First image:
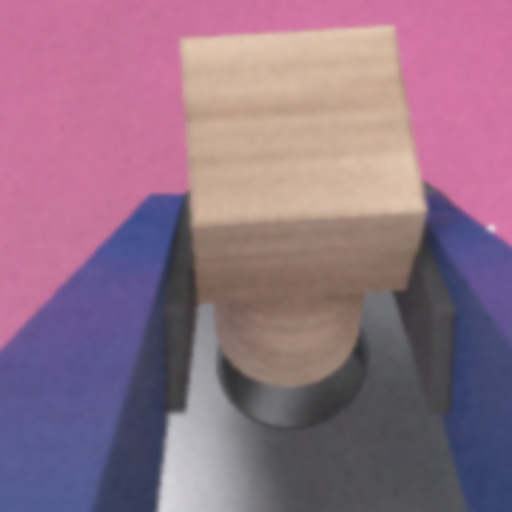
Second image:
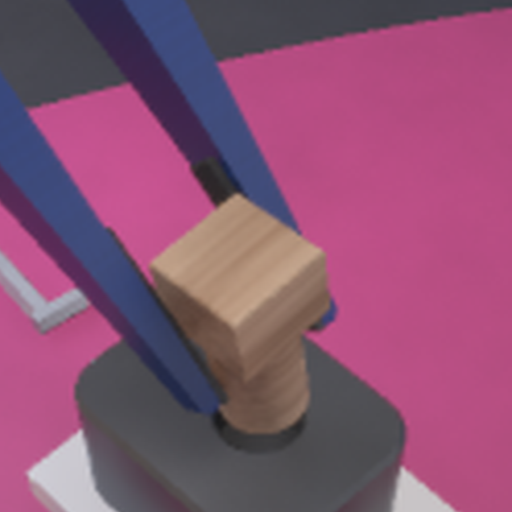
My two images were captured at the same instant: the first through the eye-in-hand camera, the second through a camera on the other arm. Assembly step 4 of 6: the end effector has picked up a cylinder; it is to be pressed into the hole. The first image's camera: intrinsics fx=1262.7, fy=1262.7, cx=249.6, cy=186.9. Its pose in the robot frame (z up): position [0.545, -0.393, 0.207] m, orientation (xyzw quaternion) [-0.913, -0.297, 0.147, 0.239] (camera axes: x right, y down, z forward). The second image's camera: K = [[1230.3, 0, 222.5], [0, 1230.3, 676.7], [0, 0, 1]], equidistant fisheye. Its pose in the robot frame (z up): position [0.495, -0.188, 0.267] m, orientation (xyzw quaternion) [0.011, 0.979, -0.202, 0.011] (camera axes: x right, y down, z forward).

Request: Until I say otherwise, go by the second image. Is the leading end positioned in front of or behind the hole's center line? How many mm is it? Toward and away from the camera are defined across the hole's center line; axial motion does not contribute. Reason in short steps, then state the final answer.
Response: The second image: leading end at [263, 395], hole at [259, 413]
The first image: leading end at [286, 318], hole at [292, 356]
Let g be the gap along the axis, d the offset away from the second image's camera, and s the offset to the right in the second image
s ≈ 0.9 mm
In the second image it looks 3.9 mm out along the axis: 0.58 g + 0.81 d = 3.9
In the first image it looks 5.0 mm out along the axis: 0.42 g - 0.57 d + 0.71 s = 5.0
Solving: g = 8.6 mm, d = -1.3 mm
So: 1.3 mm in front
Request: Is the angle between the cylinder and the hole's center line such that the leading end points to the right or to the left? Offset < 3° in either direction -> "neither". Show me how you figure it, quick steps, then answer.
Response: Leading end at [263, 395]
30 mm back along its center line: [247, 312]
If it were straight, that would be at [263, 304]
The difference has a component of 16.9 px to the left
At about 5.22 px/mm, that's 16.9 / 5.22 = 3.2 mm
Its top leans asin(3.2 / 30) = 6° that way, so its leading end points to the right
So: Right
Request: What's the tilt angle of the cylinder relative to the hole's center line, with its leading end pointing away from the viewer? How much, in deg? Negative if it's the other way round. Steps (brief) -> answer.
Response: If it were straight, the cylinder would be seen about 36° from end-on
It's seen about 33° from end-on
Its top leans 36 - 33 = 3° toward the viewer, so its leading end points away from the viewer
So: +3
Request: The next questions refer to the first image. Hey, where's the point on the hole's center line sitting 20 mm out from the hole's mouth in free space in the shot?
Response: [276, 290]
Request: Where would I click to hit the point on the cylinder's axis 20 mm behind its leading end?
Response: [290, 247]
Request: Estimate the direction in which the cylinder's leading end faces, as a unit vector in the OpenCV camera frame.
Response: [0.00, 0.51, 0.86]
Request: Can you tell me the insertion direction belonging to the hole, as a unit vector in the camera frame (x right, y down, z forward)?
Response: [0.13, 0.52, 0.84]
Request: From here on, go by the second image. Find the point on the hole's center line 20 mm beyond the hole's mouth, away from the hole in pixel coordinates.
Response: [259, 357]
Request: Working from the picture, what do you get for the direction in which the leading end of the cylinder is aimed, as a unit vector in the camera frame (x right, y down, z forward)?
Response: [0.13, 0.33, 0.93]
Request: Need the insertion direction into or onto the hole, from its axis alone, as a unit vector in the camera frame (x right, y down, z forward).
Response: [0.03, 0.40, 0.92]
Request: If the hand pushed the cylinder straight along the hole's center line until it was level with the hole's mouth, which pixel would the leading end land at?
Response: [263, 418]
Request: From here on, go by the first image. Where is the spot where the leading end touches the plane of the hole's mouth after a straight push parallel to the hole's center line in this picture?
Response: [293, 345]
